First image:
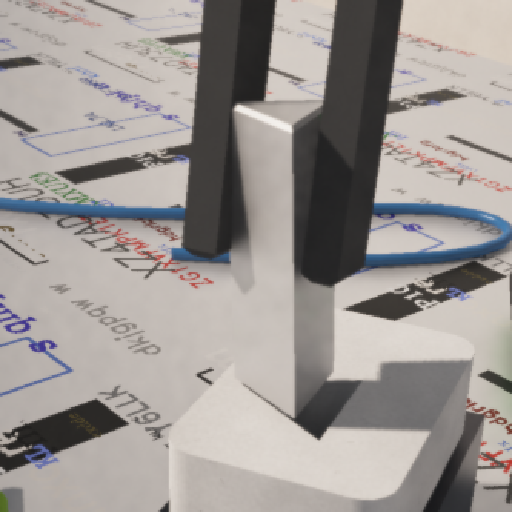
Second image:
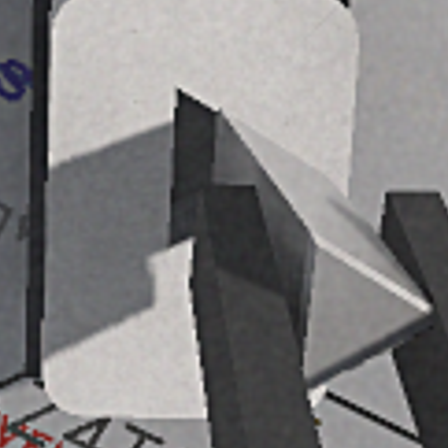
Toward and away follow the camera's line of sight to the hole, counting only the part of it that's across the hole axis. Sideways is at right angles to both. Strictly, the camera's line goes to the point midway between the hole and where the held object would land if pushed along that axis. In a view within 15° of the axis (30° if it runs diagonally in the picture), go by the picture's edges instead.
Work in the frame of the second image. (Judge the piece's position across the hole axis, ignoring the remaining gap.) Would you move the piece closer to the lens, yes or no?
Yes

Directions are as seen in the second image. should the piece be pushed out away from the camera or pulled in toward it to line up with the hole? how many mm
pulled in toward the camera, 2.3 mm

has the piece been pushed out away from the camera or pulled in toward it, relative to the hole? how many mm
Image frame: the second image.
pushed out away from the camera, 2.3 mm

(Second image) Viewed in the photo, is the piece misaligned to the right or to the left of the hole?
Right

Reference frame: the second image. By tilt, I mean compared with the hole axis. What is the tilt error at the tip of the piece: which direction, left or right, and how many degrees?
Left, 3°

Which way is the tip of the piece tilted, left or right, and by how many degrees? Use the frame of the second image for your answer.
Left, 3 degrees

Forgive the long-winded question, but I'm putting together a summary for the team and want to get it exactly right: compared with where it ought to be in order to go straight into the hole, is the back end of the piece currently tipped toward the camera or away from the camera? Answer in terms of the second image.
Away

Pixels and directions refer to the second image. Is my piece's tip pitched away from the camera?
No.
